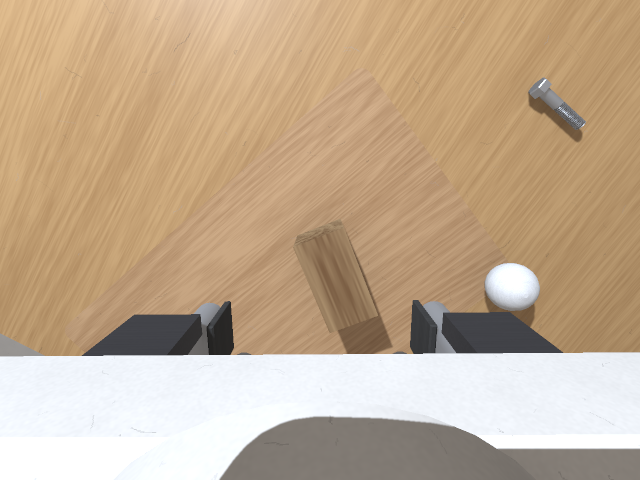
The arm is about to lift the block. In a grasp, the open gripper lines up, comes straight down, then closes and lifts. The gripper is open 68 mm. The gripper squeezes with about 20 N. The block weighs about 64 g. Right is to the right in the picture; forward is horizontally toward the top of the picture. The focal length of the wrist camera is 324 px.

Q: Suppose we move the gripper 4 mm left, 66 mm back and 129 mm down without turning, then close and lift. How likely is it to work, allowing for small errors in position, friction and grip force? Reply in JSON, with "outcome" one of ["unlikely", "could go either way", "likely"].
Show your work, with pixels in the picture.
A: Open fingertips: [274, 324] and [358, 324]
Their height above the table: 14 mm
Way in: clear.
The fingers overlap it by 27 mm from their tips.
They only catch its edge, so the first finger pushes it aside.
Answer: {"outcome": "unlikely"}

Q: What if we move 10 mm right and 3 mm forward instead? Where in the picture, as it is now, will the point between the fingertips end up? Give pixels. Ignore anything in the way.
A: [348, 317]

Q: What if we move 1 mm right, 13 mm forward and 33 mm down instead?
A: [322, 265]

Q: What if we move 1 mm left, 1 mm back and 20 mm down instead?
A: [318, 304]

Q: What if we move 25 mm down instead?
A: [321, 298]

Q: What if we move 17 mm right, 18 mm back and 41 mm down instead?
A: [355, 318]

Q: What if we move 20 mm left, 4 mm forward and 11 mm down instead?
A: [272, 301]

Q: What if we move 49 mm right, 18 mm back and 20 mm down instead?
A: [428, 340]

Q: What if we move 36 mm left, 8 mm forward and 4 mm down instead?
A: [228, 300]
